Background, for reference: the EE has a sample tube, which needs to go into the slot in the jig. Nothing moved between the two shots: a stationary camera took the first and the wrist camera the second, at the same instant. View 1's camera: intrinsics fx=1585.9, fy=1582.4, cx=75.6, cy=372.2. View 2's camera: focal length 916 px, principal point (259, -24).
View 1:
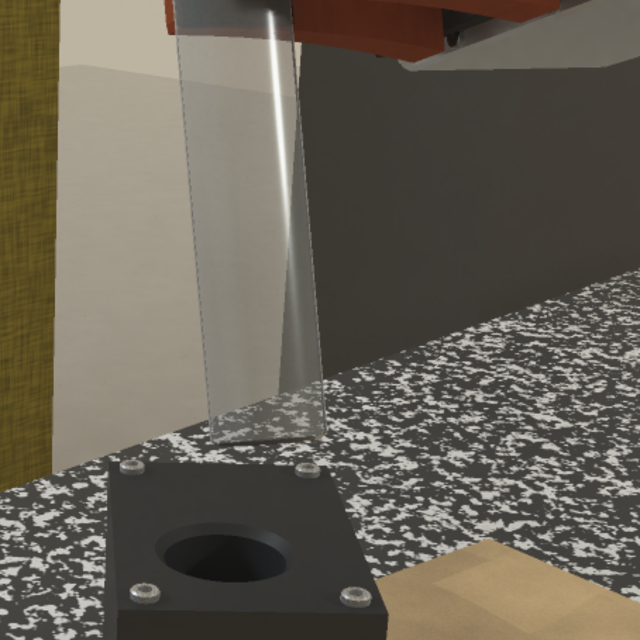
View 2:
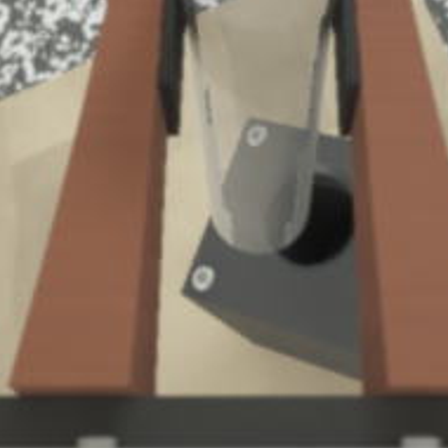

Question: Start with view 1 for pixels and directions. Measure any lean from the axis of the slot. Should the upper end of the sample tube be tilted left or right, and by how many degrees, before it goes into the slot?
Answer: Right, 8.3 degrees
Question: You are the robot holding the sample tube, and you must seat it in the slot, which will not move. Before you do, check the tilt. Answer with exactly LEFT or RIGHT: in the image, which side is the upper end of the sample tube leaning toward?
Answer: LEFT
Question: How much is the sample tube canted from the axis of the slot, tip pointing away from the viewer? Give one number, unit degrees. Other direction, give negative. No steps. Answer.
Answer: -17.2
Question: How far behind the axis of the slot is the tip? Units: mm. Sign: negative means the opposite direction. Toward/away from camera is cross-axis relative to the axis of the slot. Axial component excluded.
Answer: -1.4
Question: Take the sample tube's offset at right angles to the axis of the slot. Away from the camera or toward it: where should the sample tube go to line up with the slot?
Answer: Away from it
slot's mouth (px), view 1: (225, 551)
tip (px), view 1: (269, 441)
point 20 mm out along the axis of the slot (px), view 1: (230, 462)
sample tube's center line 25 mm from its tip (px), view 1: (258, 319)
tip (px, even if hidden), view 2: (259, 206)
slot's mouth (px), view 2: (308, 215)
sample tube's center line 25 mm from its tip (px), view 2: (259, 166)
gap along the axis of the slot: 25.8 mm
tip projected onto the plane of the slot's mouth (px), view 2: (291, 239)
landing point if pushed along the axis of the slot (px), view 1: (261, 556)
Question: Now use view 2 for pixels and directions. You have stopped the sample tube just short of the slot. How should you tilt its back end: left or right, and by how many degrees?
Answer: Left, 19.0°
